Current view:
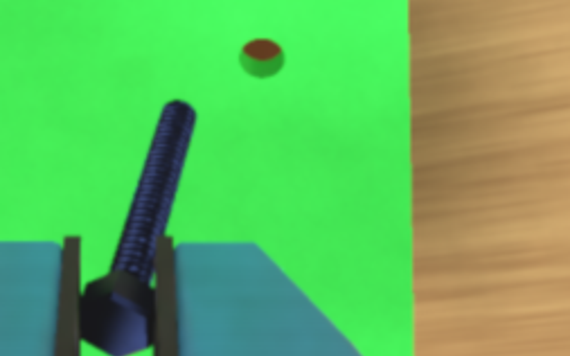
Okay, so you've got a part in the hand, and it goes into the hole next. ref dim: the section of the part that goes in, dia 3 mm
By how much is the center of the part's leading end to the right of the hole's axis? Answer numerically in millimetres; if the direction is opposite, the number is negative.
-6

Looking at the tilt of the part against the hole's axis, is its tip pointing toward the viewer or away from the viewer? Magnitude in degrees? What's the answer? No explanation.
toward, 1 deg

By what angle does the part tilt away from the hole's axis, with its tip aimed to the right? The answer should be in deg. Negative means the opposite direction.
7

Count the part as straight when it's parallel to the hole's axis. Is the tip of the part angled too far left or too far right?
Too far right
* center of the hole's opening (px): [262, 58]
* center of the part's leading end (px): [179, 114]
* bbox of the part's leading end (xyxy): [161, 98, 197, 129]
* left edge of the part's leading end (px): [161, 111]
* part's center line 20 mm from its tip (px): [126, 289]
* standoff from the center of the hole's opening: 9 mm
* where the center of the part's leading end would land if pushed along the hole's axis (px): [185, 55]
